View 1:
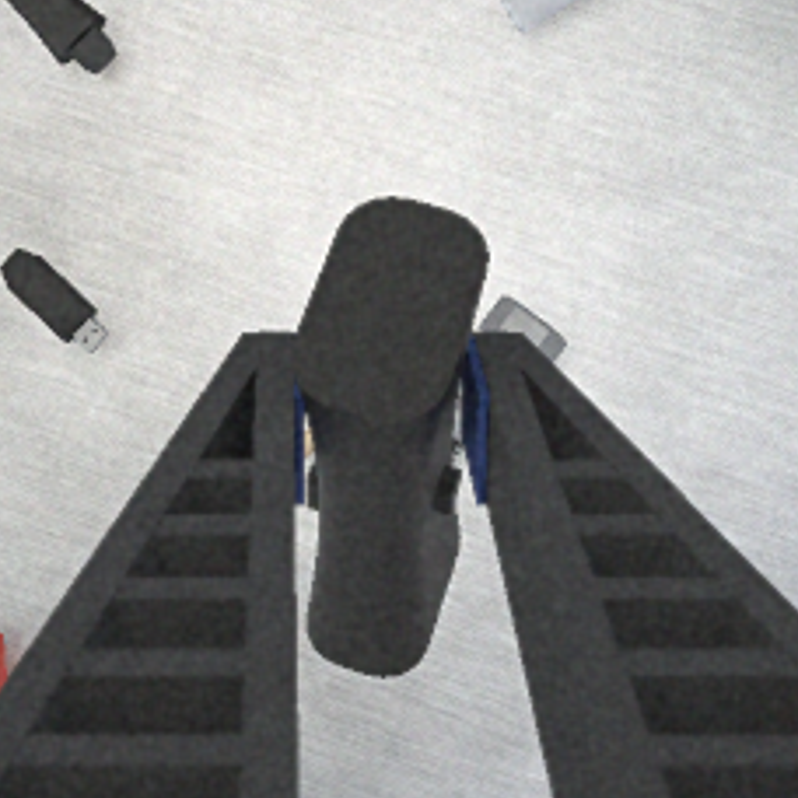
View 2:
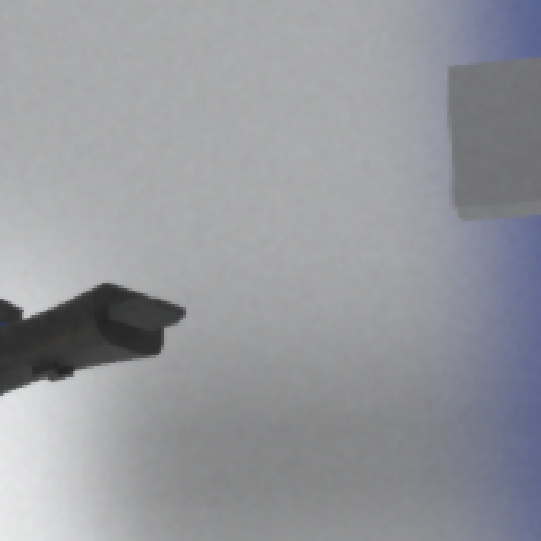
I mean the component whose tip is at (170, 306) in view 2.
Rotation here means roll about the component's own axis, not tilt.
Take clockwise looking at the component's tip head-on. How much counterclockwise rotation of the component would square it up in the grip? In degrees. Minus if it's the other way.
-19

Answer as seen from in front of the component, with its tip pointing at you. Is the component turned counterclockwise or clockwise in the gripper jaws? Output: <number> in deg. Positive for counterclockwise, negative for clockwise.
19

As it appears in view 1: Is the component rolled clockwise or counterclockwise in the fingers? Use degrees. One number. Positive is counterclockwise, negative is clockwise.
-19

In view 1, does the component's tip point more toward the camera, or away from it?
away

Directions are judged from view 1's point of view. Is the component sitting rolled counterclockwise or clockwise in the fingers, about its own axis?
clockwise
